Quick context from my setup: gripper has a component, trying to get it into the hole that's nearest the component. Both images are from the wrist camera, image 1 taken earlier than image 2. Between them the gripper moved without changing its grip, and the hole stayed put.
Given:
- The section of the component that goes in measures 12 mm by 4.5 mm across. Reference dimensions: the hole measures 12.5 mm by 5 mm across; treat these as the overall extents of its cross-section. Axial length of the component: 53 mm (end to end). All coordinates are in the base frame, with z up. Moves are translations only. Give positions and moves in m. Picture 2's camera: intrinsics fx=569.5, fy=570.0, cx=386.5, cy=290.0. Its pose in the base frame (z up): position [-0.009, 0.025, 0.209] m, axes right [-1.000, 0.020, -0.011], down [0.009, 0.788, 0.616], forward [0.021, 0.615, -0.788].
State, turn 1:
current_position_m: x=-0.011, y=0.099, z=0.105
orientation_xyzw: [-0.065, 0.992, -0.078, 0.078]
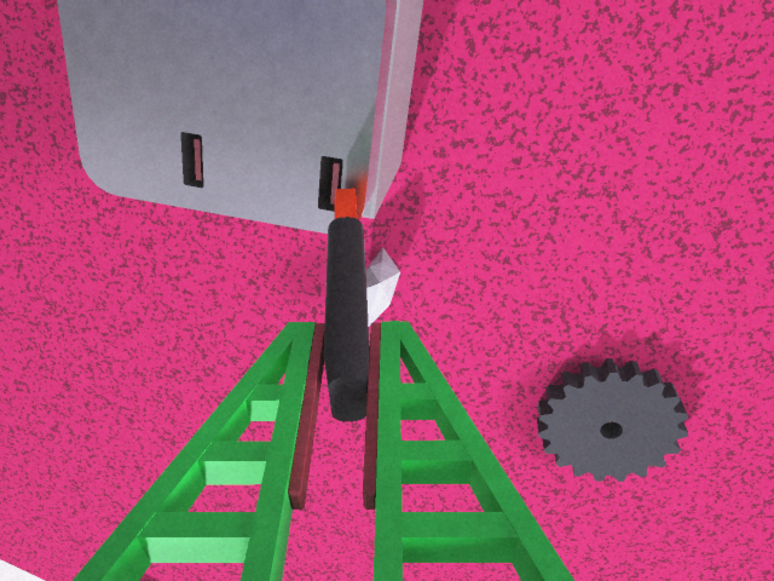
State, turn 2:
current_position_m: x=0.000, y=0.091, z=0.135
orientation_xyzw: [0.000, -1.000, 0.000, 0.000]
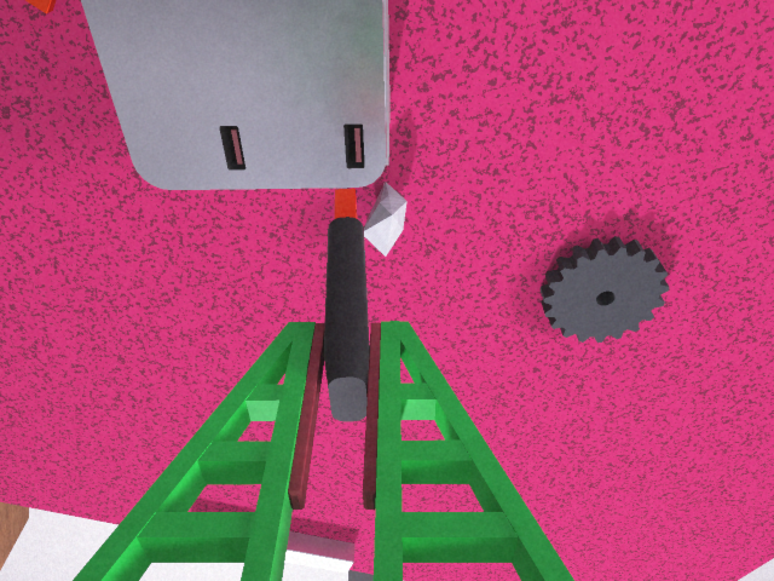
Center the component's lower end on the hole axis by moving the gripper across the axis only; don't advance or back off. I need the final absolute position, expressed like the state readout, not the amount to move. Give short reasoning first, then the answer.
Now at x=0.000, y=0.091, z=0.135
Move by x=0.000, y=-0.002, z=0.000
x: 0.000 + 0.000 = 0.000
y: 0.091 - 0.002 = 0.089
z: 0.135 + 0.000 = 0.135
Answer: x=0.000, y=0.089, z=0.135
